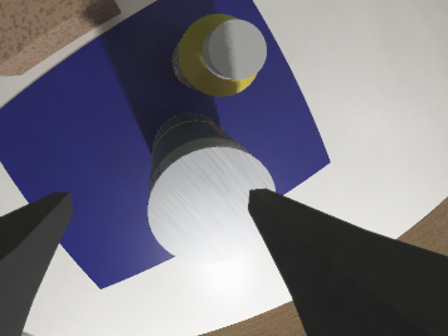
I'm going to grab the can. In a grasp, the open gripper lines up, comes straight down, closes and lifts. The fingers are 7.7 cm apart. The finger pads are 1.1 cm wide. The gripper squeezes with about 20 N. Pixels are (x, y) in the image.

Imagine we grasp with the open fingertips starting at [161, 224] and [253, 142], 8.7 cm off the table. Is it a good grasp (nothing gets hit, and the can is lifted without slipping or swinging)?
Yes
